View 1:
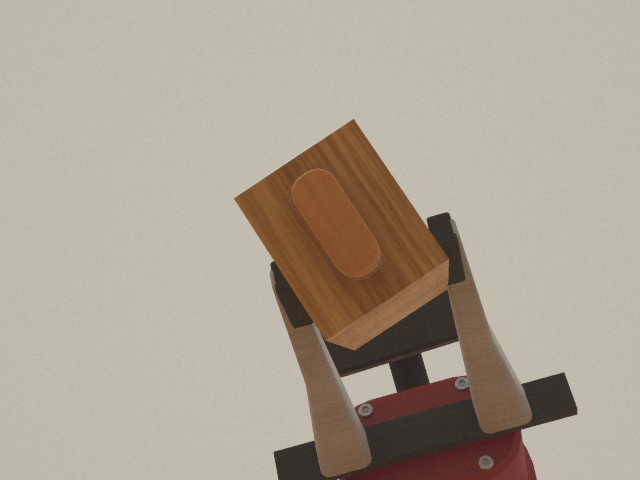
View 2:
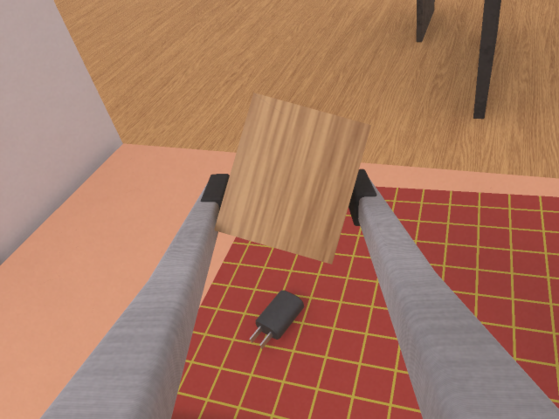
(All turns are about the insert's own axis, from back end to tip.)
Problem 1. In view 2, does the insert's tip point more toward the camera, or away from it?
away
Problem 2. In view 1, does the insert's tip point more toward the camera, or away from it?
toward
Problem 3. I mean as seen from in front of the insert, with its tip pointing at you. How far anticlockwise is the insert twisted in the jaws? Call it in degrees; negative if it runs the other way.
17.7
